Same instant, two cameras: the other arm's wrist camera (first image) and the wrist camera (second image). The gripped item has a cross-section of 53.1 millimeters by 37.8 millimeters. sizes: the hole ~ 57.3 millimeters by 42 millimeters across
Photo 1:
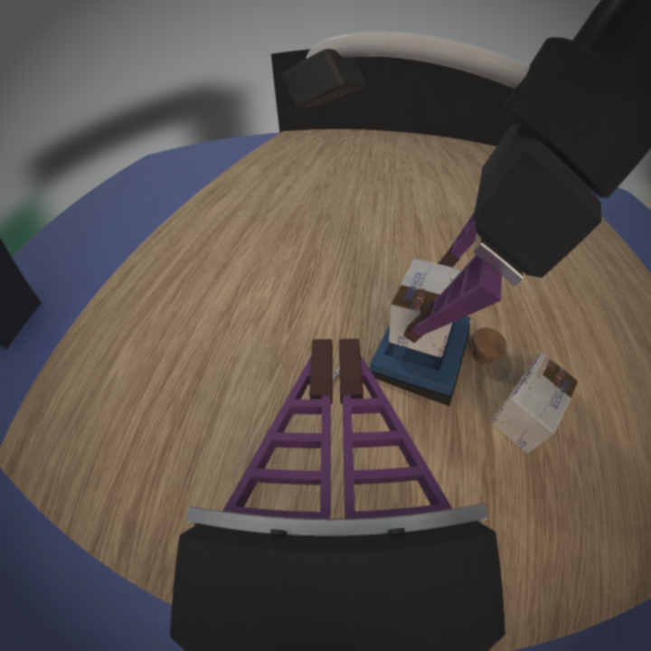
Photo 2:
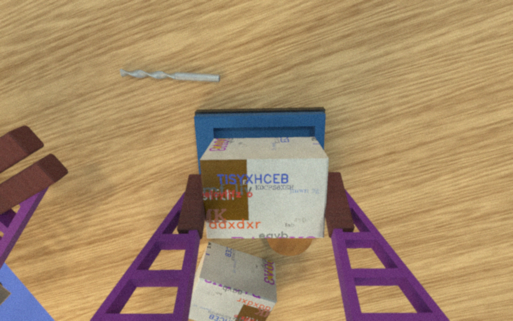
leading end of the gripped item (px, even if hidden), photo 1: [425, 324]
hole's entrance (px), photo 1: [422, 334]
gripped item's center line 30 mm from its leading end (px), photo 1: [429, 292]
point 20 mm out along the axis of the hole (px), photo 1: [425, 315]
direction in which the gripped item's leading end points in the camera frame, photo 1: [0.12, 0.69, 0.71]
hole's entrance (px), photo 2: [264, 162]
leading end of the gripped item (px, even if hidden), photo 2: [264, 170]
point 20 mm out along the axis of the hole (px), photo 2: [264, 174]
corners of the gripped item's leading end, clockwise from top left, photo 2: [215, 139], [312, 138], [310, 200], [220, 201]
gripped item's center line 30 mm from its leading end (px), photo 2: [264, 194]
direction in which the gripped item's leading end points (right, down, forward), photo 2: [0.03, -0.32, 0.95]
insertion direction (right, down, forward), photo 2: [0.02, -0.32, 0.95]
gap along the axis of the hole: 11.4 mm
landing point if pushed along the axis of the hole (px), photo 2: [264, 164]
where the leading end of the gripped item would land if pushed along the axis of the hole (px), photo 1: [423, 334]
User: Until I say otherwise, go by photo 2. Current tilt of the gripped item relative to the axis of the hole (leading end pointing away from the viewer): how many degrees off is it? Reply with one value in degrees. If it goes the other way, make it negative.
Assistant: 0
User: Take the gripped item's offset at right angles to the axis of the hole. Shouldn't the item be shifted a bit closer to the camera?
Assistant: Yes
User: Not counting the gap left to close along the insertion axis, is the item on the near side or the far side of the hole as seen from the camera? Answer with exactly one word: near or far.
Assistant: far
